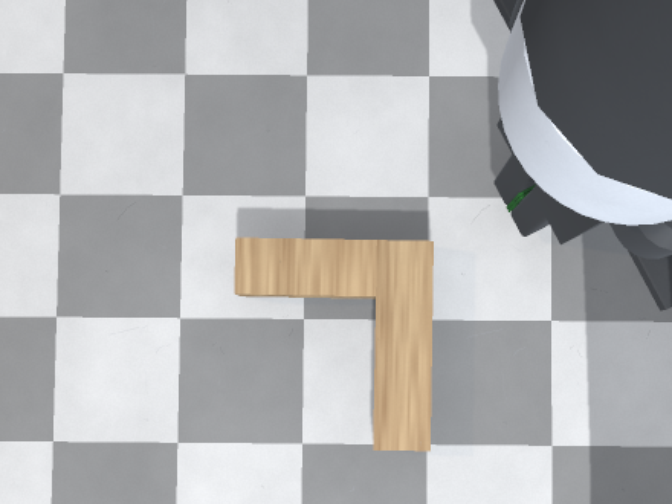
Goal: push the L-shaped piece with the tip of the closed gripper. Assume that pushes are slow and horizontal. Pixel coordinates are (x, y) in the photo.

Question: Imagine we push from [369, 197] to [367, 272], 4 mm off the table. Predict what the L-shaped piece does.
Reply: It slides along with almost no turn.
